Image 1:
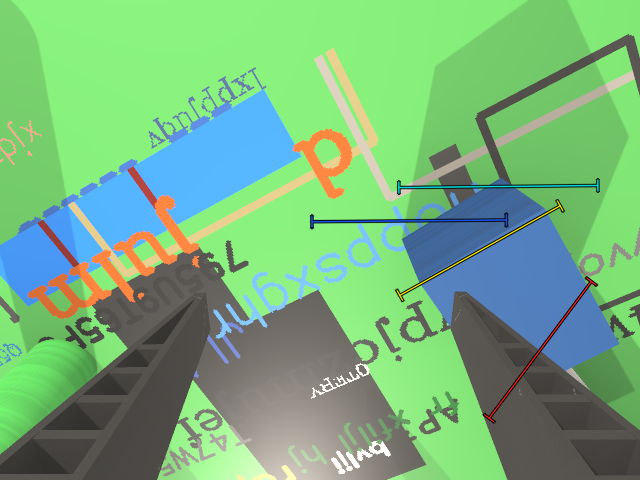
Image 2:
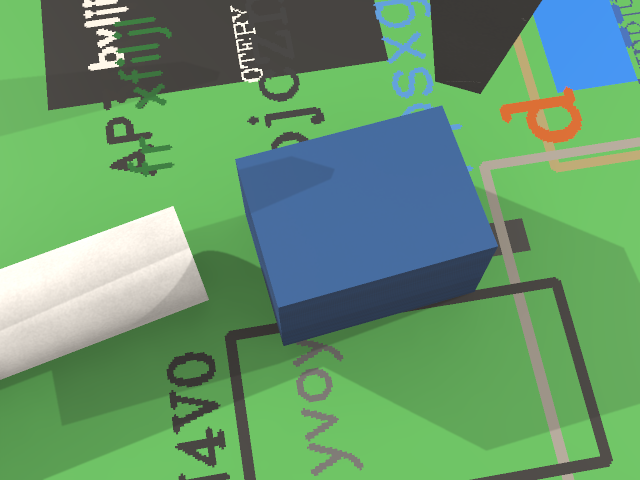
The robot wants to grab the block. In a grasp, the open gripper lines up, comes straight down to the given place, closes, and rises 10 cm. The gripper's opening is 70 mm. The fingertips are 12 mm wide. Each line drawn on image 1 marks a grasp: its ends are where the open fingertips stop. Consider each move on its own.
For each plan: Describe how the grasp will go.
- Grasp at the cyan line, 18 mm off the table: It slips out as the fingers close.
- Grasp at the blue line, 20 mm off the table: A finger hits the block on the way in.
